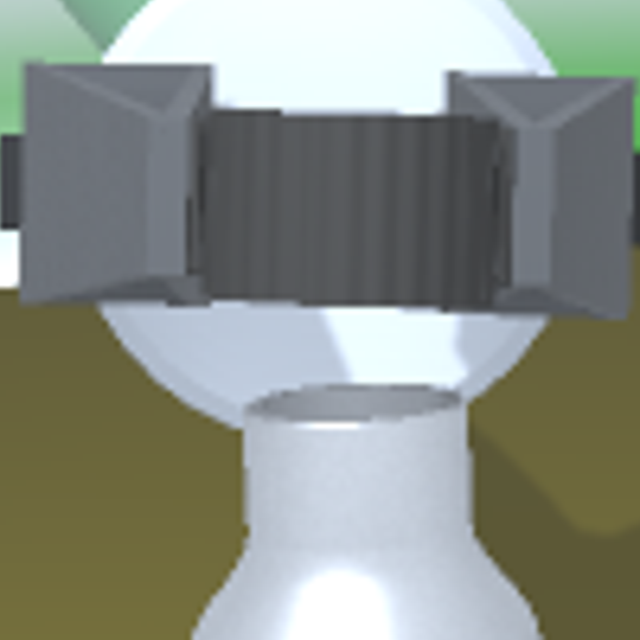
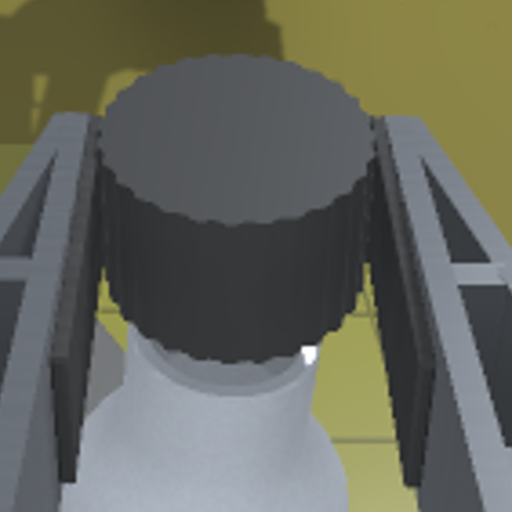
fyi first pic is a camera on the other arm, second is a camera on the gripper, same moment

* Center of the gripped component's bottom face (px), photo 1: (348, 299)
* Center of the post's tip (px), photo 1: (353, 401)
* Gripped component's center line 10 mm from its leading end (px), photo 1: (350, 203)
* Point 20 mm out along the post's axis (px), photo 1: (343, 210)
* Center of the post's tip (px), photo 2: (225, 326)
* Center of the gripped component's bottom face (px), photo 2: (233, 261)
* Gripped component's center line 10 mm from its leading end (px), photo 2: (234, 195)
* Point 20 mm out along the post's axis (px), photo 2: (241, 190)
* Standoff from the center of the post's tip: 11 mm
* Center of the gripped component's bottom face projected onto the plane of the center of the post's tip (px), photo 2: (225, 332)
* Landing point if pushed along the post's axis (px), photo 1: (353, 400)

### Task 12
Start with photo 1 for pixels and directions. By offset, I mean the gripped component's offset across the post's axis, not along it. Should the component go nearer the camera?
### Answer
Yes

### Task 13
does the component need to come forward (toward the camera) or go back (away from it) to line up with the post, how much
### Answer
forward, 1 mm

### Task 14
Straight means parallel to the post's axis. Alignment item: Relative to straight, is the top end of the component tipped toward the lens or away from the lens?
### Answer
The top end is tipped 5° away from the lens.

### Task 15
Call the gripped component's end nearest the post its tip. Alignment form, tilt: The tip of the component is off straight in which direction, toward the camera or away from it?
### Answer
The tip is off straight by 5° toward the camera.

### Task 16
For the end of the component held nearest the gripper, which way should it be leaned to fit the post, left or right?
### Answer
left

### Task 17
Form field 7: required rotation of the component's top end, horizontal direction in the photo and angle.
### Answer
Left, 5°
